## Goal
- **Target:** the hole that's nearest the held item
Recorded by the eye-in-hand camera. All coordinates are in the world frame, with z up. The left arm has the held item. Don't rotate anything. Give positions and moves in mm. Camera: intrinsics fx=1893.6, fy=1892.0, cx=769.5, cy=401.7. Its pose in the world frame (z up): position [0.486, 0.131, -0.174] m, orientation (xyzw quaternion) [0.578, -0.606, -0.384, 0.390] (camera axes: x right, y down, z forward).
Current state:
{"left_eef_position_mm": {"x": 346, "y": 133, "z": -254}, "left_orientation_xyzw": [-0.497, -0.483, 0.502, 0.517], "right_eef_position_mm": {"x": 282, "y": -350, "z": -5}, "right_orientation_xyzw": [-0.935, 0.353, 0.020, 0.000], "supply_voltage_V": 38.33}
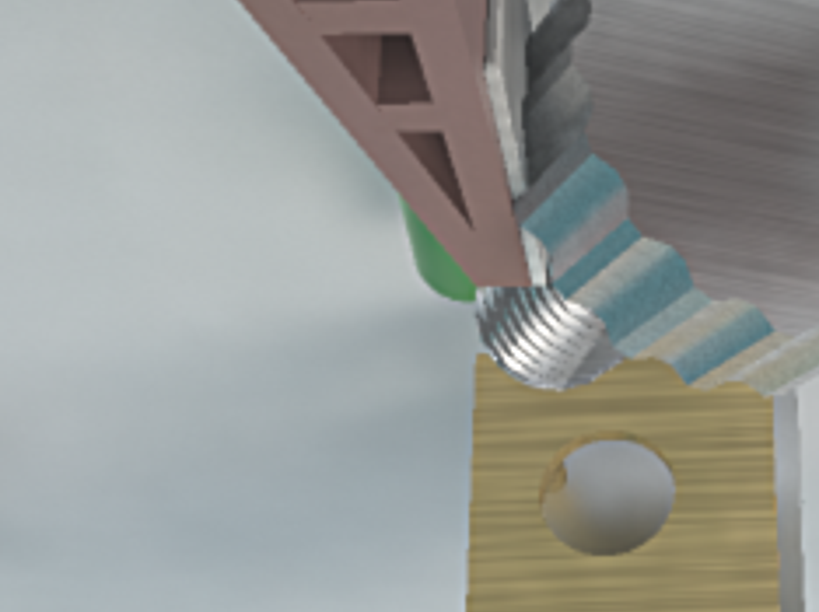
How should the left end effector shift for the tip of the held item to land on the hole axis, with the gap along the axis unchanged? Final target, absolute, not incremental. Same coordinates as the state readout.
{"x": 346, "y": 133, "z": -254}

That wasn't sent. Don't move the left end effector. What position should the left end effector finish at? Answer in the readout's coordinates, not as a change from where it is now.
{"x": 346, "y": 133, "z": -254}

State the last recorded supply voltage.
38.33 V
